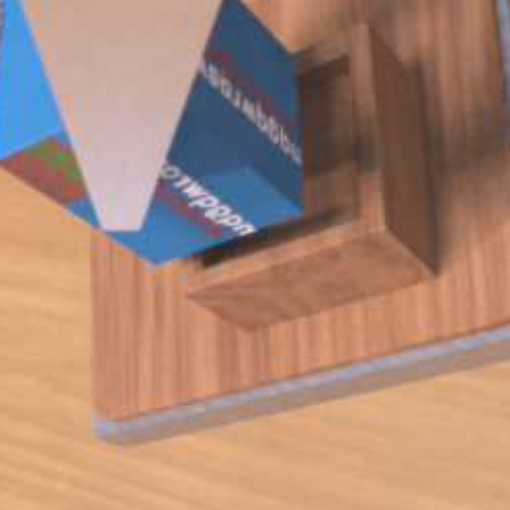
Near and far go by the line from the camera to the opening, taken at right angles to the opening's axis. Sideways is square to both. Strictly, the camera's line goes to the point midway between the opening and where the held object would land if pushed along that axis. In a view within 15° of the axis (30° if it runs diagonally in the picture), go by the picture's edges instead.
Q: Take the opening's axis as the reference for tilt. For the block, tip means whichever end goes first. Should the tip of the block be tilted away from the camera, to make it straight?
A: Yes
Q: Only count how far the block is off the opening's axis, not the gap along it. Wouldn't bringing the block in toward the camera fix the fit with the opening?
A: Yes
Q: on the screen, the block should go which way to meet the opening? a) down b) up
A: b
